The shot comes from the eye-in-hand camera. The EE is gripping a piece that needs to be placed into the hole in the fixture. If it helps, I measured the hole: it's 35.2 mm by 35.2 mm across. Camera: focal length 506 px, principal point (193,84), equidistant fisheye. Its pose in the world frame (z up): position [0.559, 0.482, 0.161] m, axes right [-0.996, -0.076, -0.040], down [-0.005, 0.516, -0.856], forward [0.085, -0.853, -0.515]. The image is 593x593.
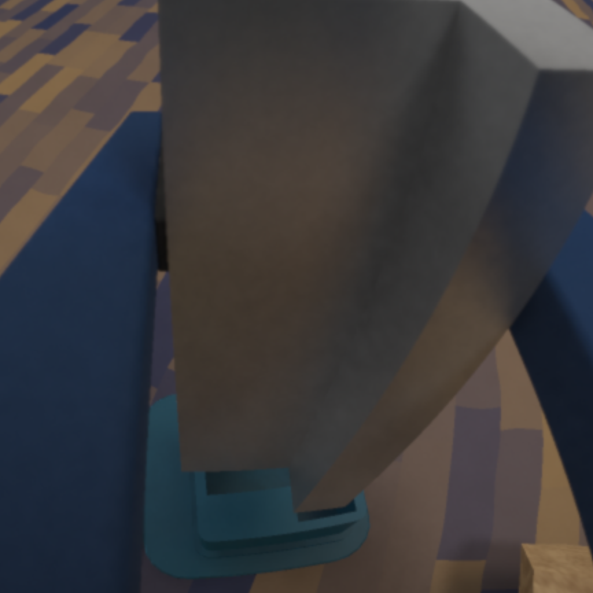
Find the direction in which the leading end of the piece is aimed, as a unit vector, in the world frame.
[0.04, 0.02, -1.00]
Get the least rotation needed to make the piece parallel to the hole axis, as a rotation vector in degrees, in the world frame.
[-1, 2, 0]
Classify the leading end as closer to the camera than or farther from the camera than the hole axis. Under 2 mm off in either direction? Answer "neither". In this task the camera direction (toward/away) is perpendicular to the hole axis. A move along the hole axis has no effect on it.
Closer
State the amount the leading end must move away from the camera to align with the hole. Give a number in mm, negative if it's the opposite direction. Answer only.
6
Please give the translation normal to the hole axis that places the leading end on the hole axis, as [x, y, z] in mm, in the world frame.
[-5.7, -4.6, 0.0]
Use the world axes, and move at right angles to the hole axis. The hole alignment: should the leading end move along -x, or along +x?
-x
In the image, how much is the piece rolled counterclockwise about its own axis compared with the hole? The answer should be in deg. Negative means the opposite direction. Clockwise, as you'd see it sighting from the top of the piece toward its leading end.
-3
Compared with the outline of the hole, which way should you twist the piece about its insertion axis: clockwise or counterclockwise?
Twist it counterclockwise.
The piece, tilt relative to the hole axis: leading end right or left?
Left
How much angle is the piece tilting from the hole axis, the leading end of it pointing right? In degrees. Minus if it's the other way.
-2
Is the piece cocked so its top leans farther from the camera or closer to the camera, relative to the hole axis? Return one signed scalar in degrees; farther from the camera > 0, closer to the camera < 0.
2
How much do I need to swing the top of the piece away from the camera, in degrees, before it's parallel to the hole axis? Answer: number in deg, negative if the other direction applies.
-2
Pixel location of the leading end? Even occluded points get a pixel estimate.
(259,445)
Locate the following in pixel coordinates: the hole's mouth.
(275,461)
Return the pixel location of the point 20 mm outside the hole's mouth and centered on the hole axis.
(283,437)
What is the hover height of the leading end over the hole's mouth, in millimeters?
28 mm
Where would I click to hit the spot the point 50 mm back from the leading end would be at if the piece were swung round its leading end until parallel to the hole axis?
(284,321)
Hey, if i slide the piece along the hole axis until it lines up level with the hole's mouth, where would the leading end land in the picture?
(251,477)
